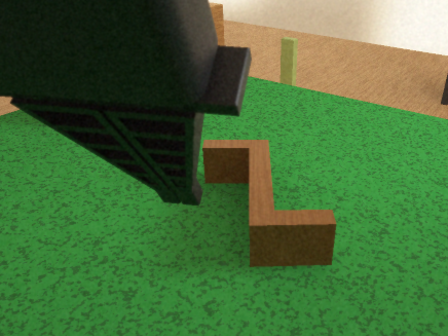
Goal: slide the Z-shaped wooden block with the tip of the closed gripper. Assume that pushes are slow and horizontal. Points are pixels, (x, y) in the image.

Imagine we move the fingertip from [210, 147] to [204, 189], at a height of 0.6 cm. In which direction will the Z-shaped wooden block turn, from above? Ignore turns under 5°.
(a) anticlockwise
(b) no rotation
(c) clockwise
a
